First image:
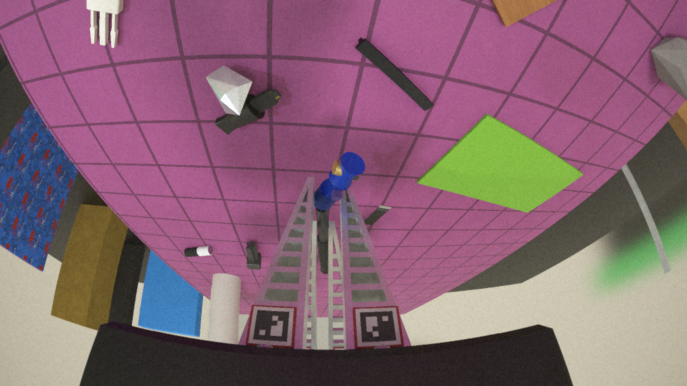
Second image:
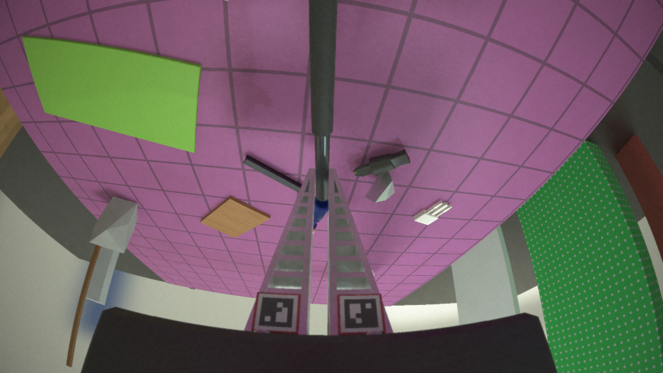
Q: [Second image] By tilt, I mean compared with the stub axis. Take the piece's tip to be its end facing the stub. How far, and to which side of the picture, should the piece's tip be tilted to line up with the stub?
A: 22° to the left
